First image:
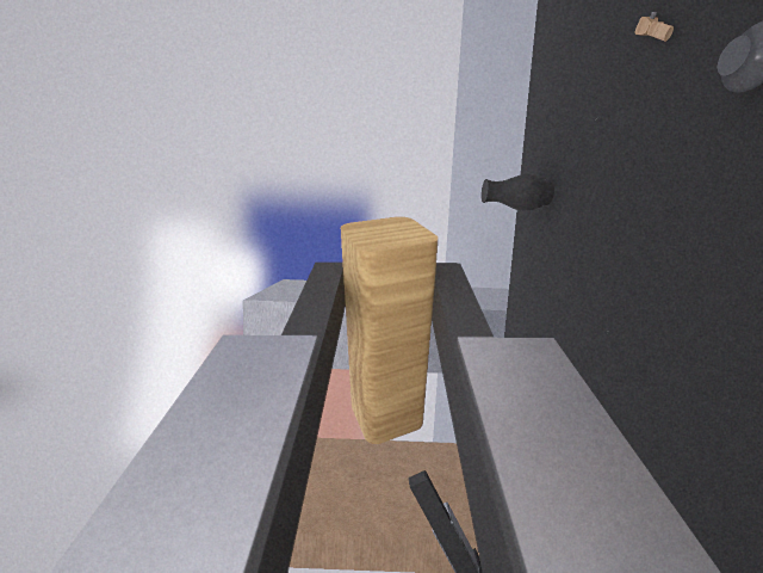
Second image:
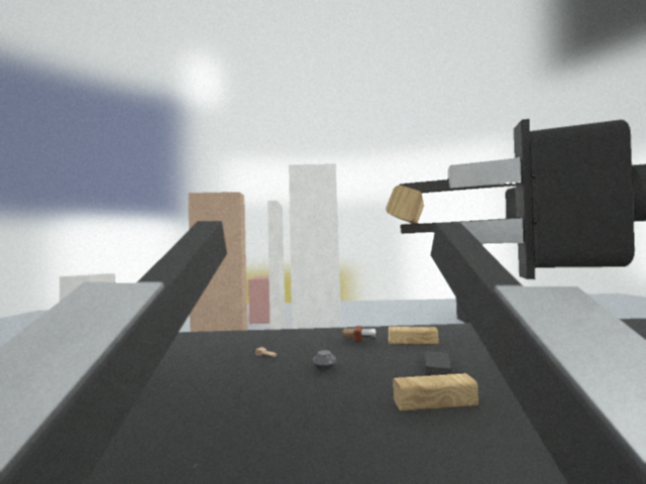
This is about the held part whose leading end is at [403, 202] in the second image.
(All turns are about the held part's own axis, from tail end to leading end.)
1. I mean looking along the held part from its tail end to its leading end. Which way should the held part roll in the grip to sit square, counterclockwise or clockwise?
Clockwise
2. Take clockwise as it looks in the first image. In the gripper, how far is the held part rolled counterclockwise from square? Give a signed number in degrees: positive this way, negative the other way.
23
